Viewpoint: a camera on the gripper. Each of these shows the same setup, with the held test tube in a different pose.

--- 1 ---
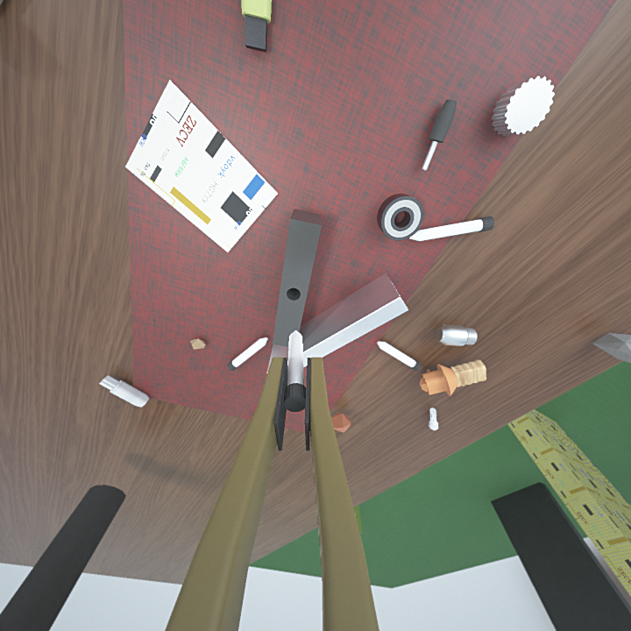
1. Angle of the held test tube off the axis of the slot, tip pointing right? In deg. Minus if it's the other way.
-3
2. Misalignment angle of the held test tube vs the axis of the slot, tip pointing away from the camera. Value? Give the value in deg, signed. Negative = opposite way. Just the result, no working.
6
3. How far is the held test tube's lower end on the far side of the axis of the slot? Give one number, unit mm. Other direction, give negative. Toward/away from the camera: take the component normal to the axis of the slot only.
7.7
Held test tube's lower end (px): (295, 331)

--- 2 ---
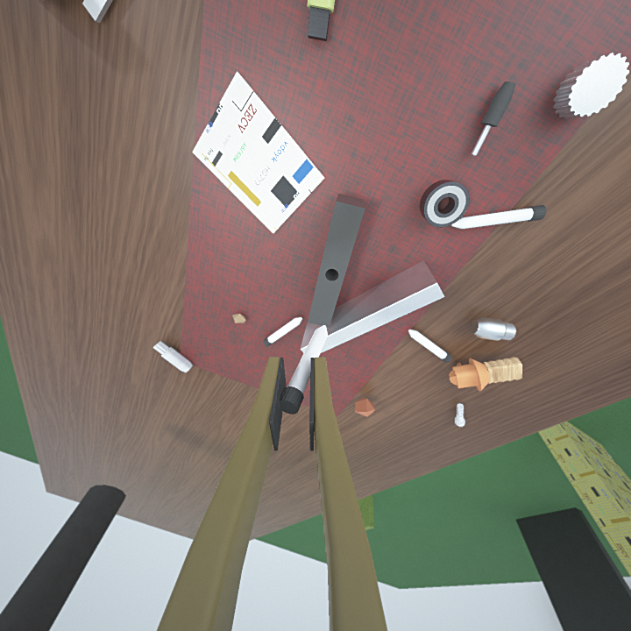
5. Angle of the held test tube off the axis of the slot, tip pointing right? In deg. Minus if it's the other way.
10
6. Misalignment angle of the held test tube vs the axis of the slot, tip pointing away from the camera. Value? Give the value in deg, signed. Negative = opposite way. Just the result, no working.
-3
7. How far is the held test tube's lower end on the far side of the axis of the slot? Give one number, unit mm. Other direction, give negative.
9.0
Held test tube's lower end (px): (324, 326)

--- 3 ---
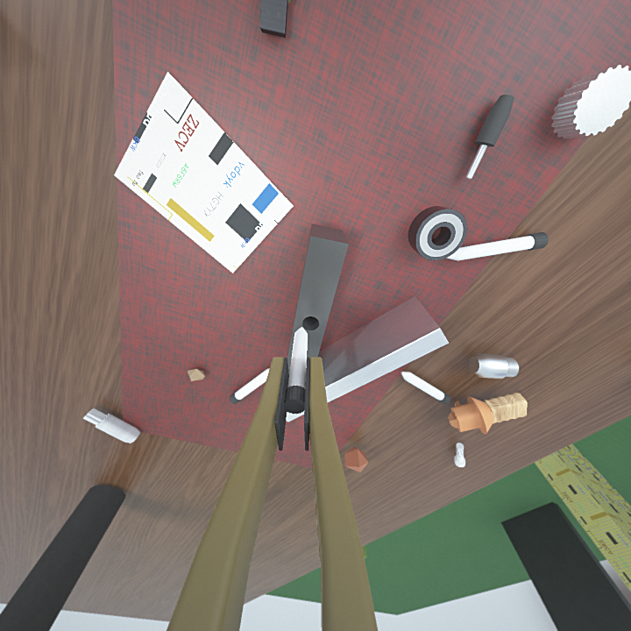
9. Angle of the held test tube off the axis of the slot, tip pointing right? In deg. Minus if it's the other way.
0
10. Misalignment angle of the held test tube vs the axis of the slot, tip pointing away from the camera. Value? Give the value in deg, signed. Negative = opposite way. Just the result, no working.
-1
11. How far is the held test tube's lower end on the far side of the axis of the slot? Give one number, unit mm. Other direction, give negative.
4.3
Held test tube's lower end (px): (301, 328)

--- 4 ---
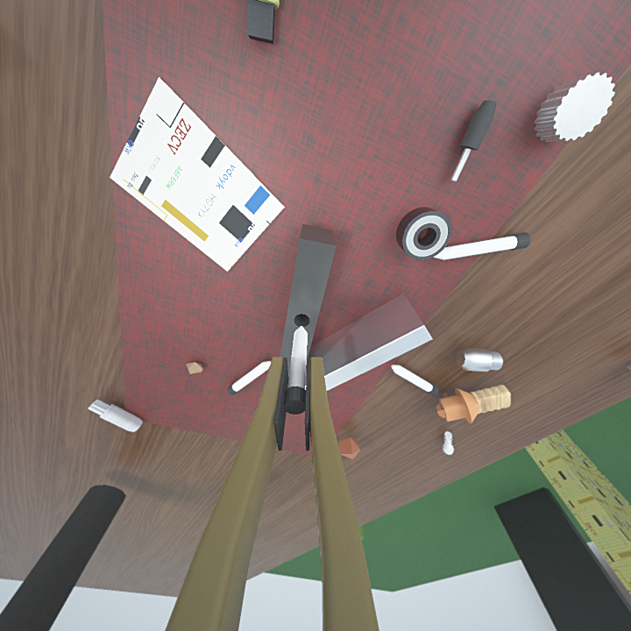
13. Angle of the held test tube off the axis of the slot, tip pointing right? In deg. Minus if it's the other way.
0
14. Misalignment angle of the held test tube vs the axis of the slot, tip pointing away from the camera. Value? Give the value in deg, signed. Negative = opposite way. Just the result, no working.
0
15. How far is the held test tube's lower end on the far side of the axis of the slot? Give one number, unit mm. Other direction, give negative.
0.0
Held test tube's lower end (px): (301, 327)

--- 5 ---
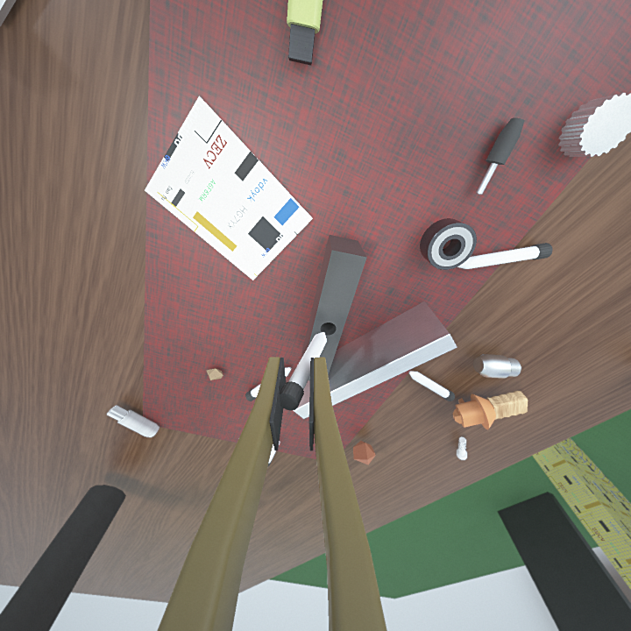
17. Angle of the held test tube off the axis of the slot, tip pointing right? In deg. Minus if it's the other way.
17
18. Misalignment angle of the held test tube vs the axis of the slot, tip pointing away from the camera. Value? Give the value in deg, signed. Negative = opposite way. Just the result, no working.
6
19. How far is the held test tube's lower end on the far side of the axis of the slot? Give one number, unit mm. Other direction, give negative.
-3.4
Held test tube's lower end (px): (323, 333)

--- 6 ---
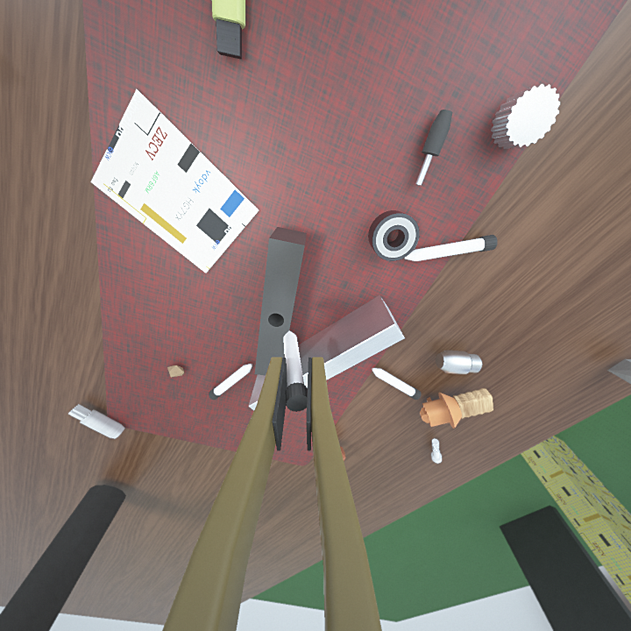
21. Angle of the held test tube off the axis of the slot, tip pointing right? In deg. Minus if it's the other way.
-8
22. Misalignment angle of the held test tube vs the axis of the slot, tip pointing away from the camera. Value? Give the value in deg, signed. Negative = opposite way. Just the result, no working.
5
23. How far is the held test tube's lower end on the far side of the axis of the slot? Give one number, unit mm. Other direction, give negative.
0.6
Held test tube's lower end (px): (289, 332)

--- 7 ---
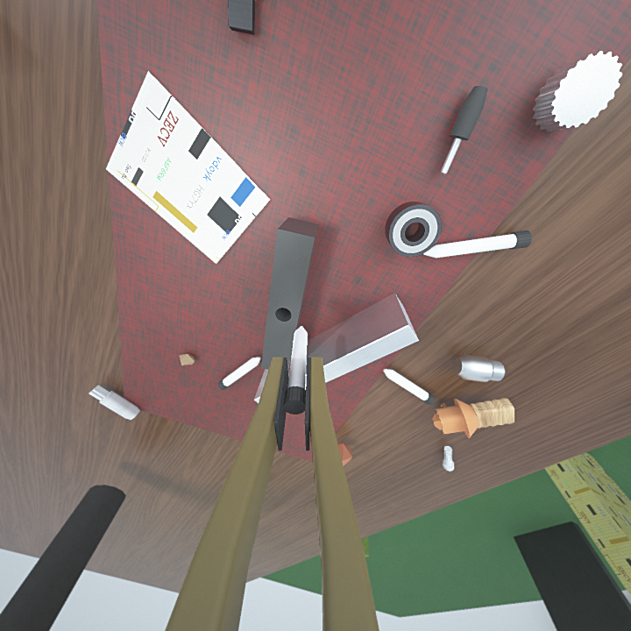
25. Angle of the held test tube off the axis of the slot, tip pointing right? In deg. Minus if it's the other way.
-5
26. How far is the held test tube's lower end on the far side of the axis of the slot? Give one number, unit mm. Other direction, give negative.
1.2
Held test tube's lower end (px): (301, 327)

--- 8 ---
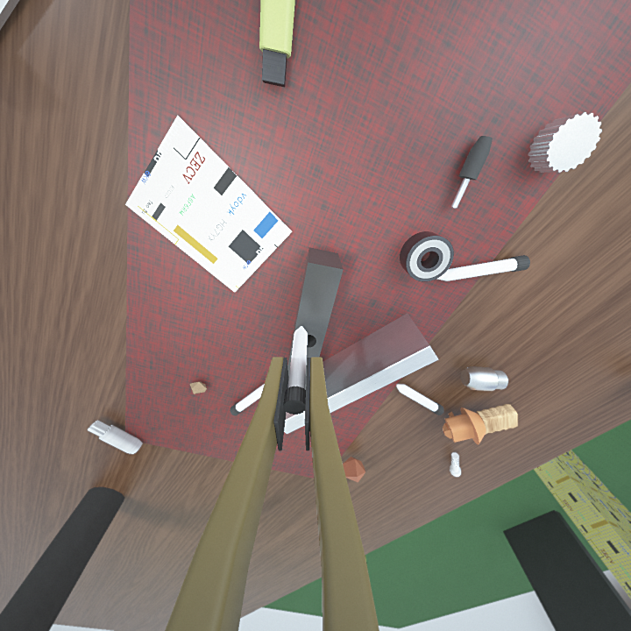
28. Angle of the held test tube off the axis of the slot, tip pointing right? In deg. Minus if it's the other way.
0
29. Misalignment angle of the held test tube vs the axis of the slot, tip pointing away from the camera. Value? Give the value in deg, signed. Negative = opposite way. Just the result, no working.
-4
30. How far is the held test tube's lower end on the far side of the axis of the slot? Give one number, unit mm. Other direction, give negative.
-13.0
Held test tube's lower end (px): (301, 327)
